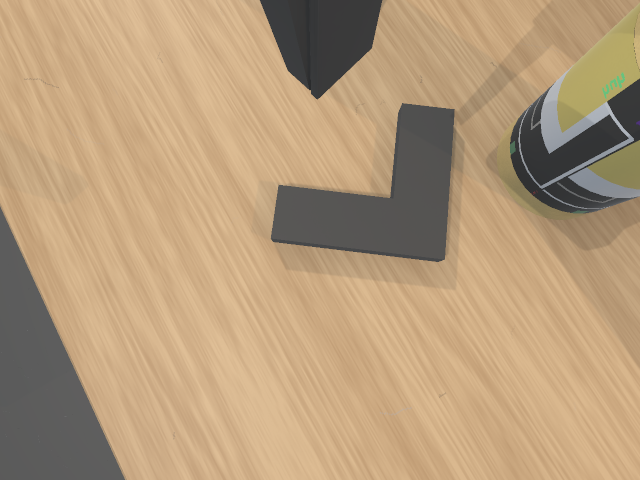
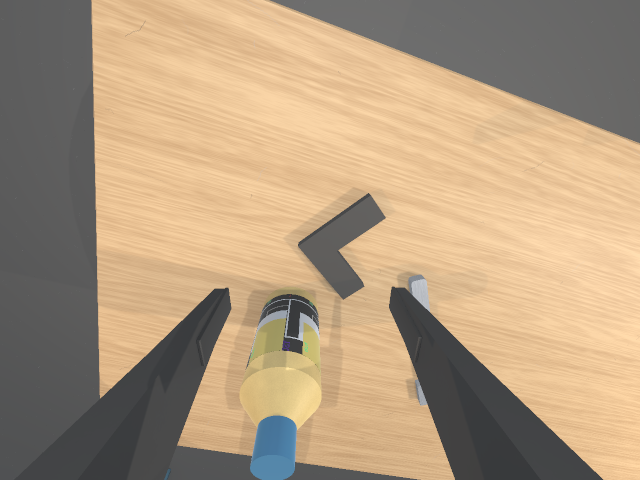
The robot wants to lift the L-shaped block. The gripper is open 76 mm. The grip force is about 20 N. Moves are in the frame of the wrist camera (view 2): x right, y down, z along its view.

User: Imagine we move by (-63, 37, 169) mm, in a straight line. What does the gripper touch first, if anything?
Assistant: The bottle

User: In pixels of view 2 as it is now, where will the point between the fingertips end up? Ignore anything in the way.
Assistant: (260, 297)
